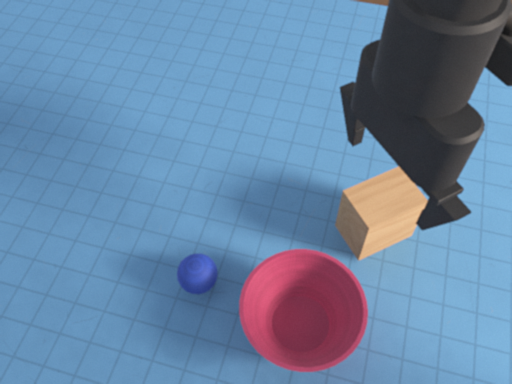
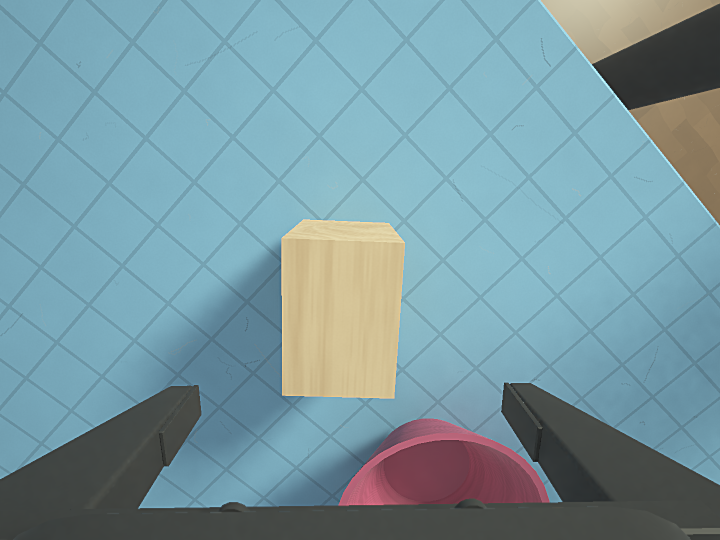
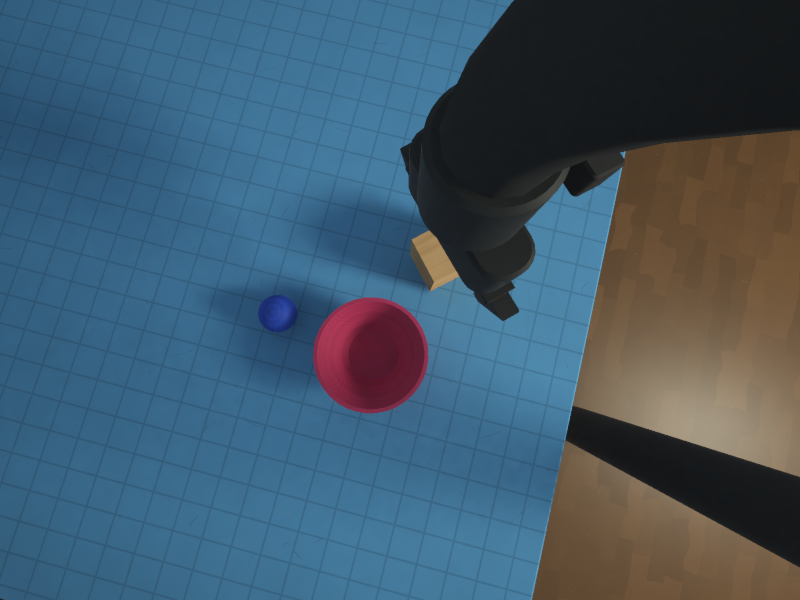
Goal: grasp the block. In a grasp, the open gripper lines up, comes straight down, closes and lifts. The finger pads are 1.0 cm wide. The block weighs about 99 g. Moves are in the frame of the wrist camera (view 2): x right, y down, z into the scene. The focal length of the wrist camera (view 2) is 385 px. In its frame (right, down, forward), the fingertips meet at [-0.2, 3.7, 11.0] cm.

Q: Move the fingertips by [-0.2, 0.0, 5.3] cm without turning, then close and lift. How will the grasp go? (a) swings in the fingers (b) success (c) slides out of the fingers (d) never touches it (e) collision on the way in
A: b

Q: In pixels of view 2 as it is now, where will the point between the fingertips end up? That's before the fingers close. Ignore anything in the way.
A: [349, 356]

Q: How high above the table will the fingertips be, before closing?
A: 4.6 cm

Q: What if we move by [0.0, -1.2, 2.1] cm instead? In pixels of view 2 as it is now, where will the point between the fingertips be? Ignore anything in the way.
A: [353, 343]

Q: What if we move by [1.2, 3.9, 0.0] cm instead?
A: [394, 534]

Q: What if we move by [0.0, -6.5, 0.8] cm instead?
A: [353, 175]

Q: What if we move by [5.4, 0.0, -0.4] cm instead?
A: [548, 402]
